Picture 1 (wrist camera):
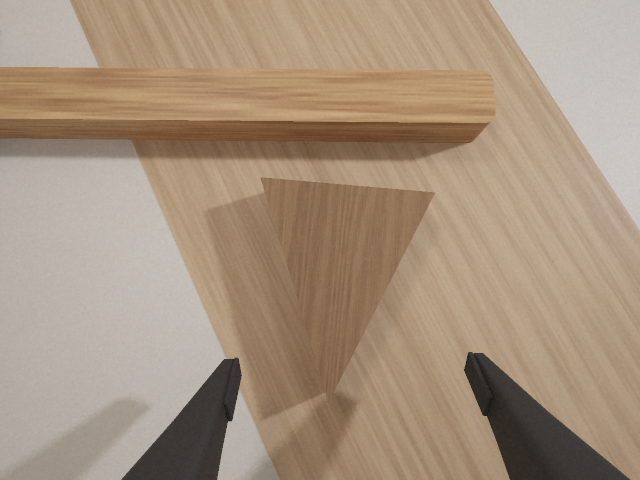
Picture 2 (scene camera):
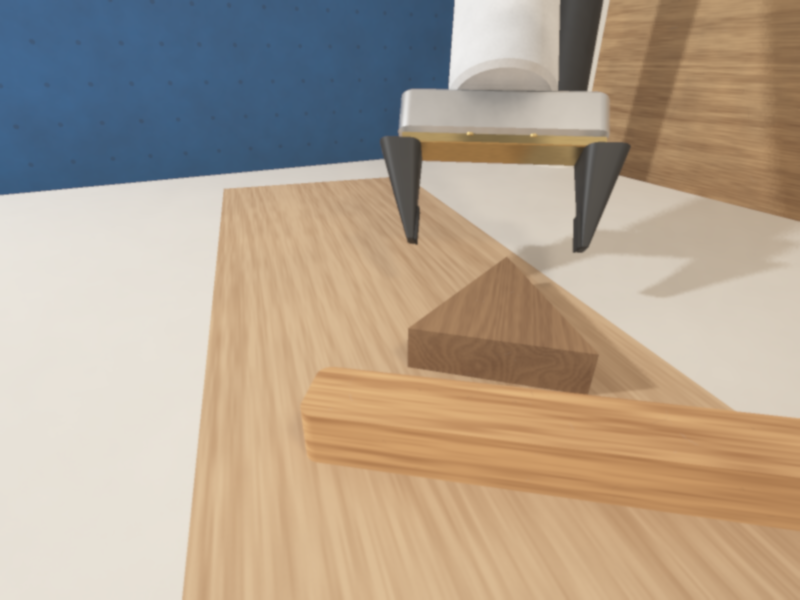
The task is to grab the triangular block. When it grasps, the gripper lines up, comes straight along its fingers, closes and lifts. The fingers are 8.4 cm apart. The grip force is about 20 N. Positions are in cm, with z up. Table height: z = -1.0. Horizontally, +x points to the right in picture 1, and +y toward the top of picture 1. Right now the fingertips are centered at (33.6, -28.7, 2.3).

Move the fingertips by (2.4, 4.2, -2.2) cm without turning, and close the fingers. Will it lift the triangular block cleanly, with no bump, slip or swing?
No

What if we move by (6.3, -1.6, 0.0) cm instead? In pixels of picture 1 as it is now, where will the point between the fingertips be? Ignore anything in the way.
(526, 410)

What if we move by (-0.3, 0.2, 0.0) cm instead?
(345, 356)
